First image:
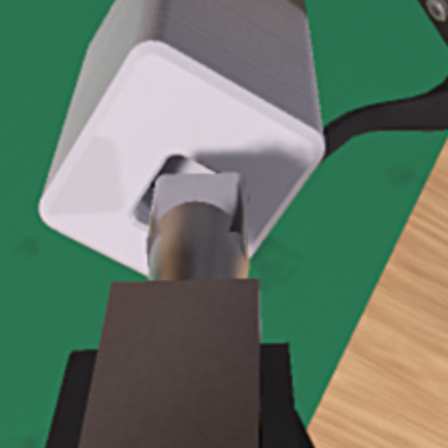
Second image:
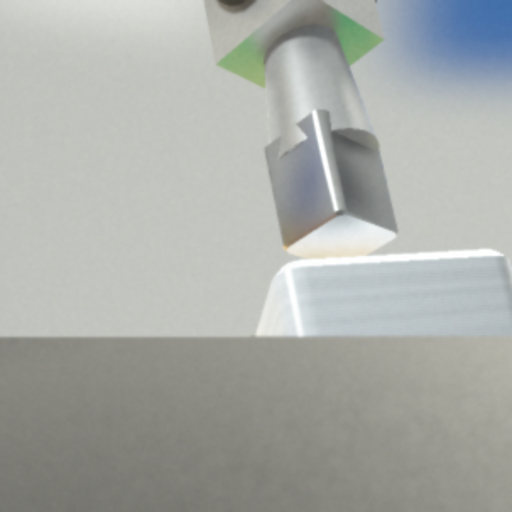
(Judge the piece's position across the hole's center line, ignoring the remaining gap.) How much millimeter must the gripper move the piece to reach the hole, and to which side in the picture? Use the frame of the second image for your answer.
1.5 mm to the left
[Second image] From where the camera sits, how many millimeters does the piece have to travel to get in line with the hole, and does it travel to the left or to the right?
1.5 mm, to the left
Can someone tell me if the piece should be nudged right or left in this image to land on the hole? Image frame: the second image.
It should be nudged left.
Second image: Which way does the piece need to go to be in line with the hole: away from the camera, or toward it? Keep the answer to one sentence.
It needs to go away from the camera.
